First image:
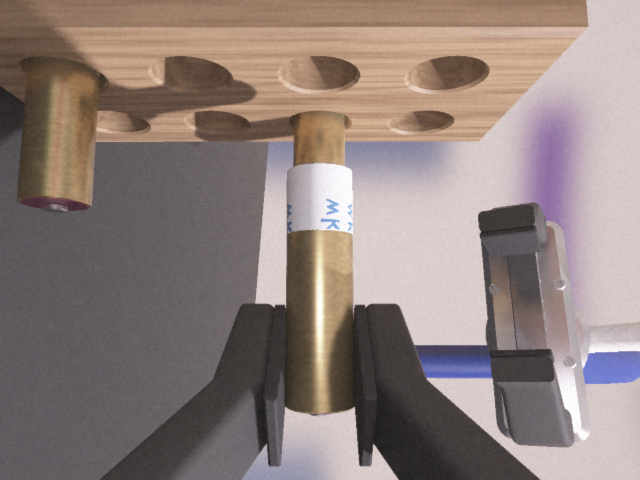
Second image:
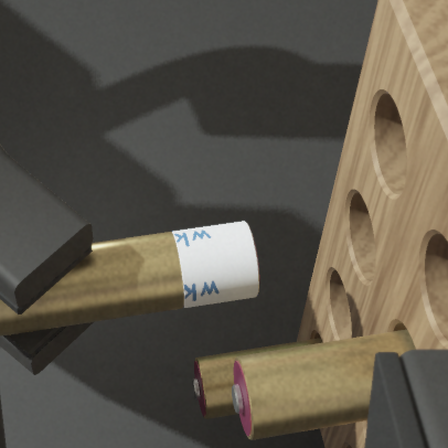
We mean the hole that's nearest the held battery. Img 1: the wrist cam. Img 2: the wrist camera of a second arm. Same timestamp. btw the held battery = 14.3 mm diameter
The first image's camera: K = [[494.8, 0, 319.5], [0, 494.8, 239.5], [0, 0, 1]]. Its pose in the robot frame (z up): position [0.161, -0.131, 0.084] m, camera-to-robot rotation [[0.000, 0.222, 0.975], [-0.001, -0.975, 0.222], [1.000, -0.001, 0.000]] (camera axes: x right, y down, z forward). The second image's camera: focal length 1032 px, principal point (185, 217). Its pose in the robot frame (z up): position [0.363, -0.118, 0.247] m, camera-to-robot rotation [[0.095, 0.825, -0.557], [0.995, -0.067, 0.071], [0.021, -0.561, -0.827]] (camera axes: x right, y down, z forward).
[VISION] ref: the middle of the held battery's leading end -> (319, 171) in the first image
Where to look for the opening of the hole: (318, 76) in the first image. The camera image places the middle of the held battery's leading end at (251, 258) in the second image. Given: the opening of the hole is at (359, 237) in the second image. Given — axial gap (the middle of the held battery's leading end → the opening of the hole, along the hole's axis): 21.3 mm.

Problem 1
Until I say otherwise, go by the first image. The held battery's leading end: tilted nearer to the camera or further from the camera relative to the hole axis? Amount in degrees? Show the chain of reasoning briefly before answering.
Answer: If it were straight, the held battery would be seen about 74° from end-on
It's seen about 74° from end-on
Its tail end leans 74 - 74 = 0°
Answer: 0°
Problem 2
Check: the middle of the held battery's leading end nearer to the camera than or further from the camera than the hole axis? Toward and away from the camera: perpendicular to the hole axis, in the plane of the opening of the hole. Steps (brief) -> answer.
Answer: The first image: leading end at (319, 171), hole at (318, 76)
The second image: leading end at (251, 258), hole at (359, 237)
Let g be the gap along the axis, d the offset away from the first image's camera, and s the offset to the right in the first image
s ≈ 0.1 mm
In the first image it looks 19.7 mm out along the axis: 0.9 g + 0.44 d = 19.7
In the second image it looks 1.0 mm across the axis (down is positive): 0.86 d - 0.51 s = 1.0
Solving: g = 21.3 mm, d = 1.2 mm
Answer: Further
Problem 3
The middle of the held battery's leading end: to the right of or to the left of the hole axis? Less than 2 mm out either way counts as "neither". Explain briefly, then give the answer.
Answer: Leading end at (319, 171), hole at (318, 76)
Gap along the axis ≈ 21.3 mm
Pushed straight in, it lands at (319, 79)
Its miss has a component of 0.5 px to the right
Scale that way ≈ 4.47 px/mm
Offset = 0.5 / 4.47 = 0.1 mm
Answer: neither
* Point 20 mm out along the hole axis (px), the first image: (318, 163)
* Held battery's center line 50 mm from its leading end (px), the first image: (320, 407)
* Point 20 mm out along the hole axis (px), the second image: (256, 252)
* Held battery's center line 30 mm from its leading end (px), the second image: (91, 282)
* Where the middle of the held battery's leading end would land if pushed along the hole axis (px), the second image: (361, 242)
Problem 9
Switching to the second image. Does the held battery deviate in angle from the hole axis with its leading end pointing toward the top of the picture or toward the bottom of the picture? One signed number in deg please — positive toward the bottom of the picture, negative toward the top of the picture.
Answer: 0
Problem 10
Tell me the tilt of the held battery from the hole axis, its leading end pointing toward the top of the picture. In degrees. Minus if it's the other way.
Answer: 0
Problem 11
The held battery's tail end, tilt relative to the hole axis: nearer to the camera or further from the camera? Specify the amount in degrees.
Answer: 0°
